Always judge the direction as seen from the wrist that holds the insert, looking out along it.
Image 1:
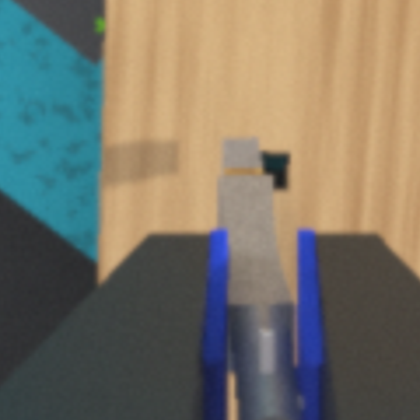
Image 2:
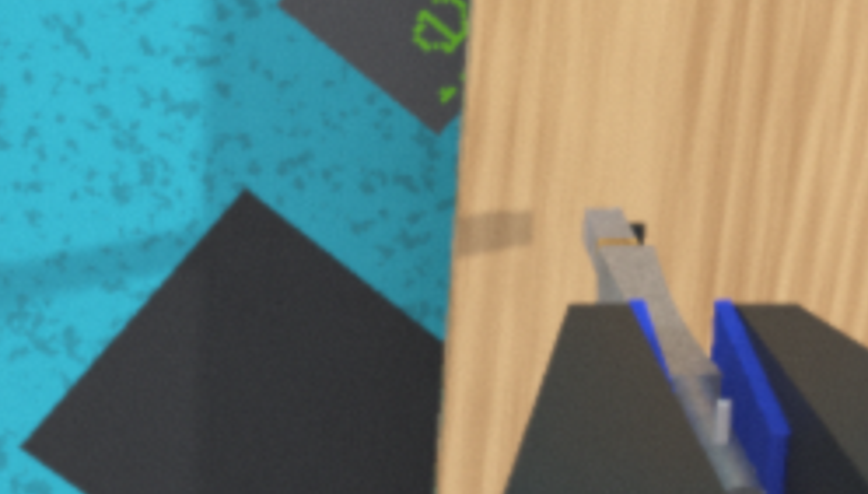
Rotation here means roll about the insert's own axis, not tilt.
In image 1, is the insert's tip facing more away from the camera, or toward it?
away
